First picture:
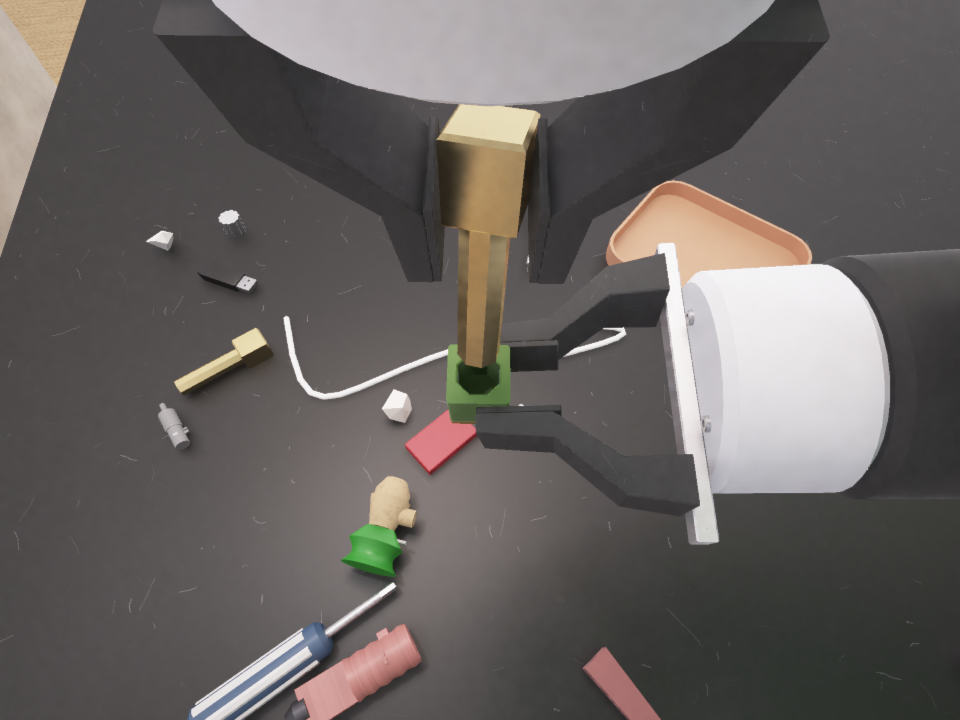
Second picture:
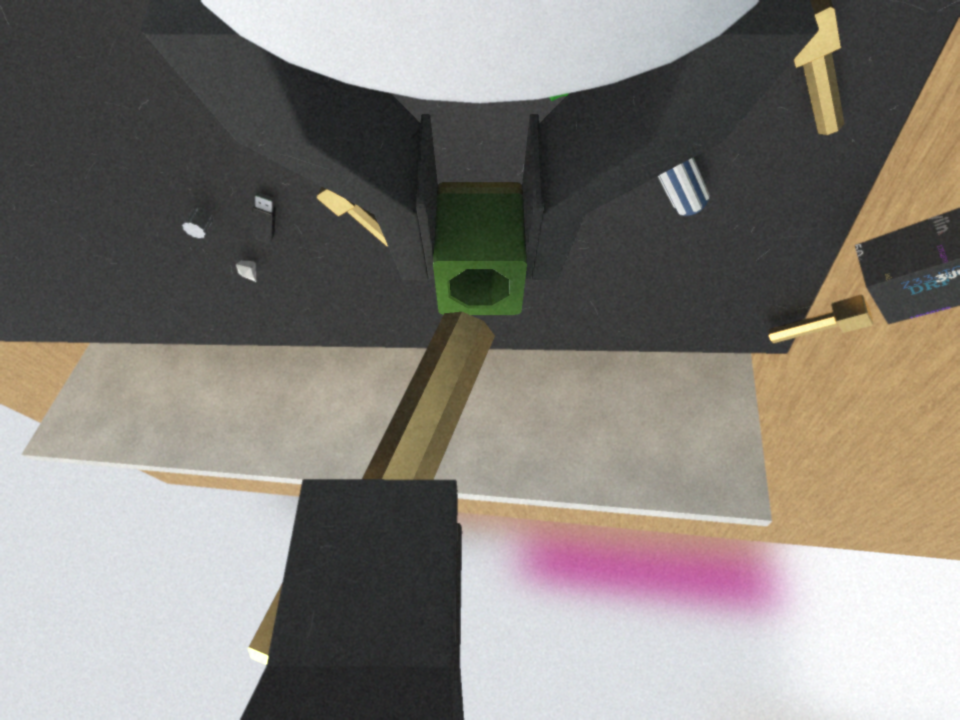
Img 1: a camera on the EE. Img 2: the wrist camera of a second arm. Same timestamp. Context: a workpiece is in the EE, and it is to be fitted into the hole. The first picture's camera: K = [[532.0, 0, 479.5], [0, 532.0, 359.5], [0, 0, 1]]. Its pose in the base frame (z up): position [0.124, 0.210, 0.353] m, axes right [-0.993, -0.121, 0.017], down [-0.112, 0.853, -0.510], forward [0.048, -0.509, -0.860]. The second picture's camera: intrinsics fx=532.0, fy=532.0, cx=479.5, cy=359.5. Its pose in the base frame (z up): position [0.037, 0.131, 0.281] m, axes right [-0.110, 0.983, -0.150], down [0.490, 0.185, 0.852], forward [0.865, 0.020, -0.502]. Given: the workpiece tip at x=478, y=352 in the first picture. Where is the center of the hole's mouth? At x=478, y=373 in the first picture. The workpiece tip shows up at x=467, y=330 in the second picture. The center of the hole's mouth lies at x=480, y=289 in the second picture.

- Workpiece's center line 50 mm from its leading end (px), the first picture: x=486, y=199
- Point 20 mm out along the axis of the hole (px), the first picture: x=478, y=347
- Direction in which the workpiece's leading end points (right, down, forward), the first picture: [-0.04, 0.67, 0.74]
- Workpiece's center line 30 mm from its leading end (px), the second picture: x=409, y=455
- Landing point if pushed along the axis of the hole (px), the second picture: x=467, y=289
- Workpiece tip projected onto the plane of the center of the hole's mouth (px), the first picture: x=478, y=365
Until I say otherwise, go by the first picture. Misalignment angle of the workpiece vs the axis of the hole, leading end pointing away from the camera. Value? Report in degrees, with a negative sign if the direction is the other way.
-20
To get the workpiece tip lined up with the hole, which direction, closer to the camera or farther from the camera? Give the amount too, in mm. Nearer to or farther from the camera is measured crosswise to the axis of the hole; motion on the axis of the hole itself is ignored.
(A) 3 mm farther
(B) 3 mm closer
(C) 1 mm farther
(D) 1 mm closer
B
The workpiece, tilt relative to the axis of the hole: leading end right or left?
Left
